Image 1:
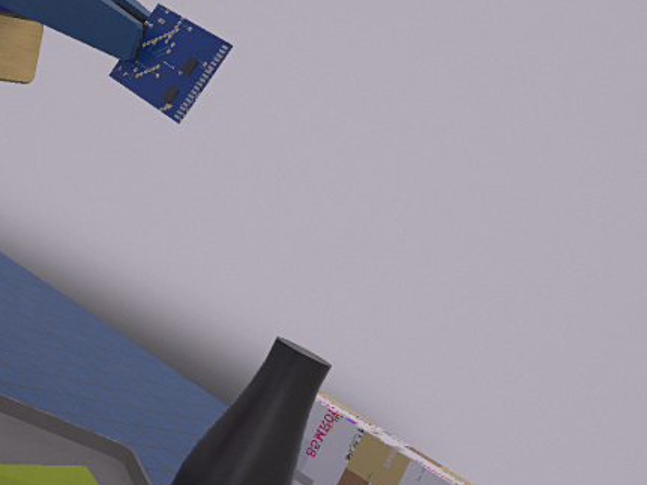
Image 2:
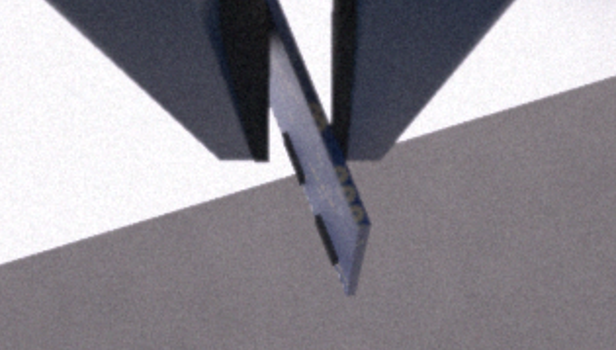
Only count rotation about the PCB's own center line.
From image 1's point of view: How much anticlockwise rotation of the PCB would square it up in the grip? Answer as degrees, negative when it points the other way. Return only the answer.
22
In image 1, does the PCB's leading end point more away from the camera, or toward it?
toward
